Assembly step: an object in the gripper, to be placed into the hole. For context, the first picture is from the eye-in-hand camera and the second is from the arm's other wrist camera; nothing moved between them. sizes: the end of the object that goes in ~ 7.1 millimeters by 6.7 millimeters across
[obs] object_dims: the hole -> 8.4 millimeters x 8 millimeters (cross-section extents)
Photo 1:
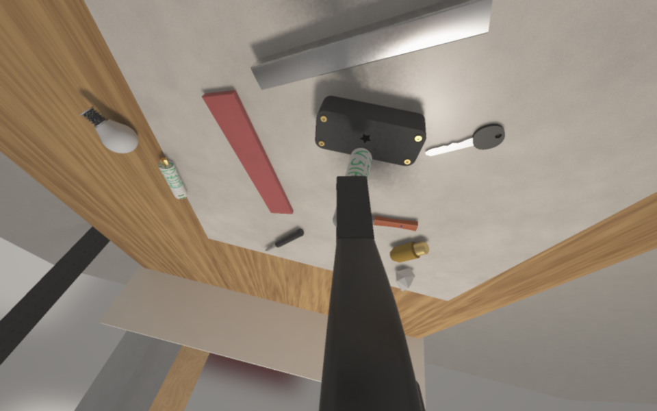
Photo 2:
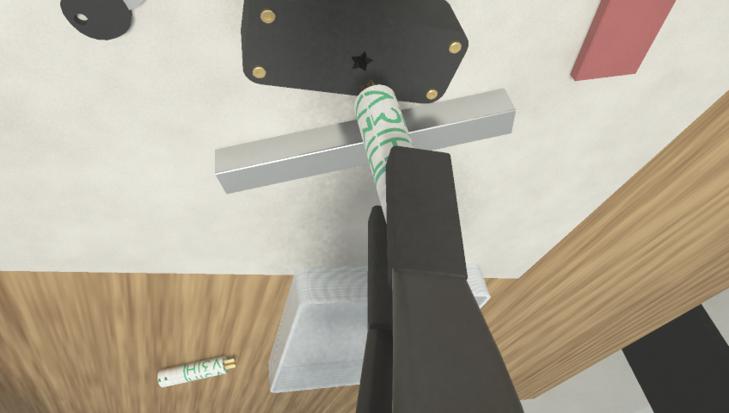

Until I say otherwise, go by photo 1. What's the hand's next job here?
Roll the object 12° clockwise, as seen from its tail end. Then slide it straight in.
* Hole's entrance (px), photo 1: (365,138)
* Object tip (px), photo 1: (363,150)
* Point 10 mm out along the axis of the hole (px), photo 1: (364,147)
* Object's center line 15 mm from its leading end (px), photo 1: (359,164)
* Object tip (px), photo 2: (369,87)
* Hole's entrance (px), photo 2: (361,61)
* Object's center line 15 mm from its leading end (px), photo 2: (380,119)
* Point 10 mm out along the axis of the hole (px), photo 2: (366,80)
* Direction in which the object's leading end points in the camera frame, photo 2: [-0.21, -0.80, 0.56]
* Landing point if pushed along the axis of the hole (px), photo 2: (362,62)
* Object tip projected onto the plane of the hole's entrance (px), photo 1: (365,138)

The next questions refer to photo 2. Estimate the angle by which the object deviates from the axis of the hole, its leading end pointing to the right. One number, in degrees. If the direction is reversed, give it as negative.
-1
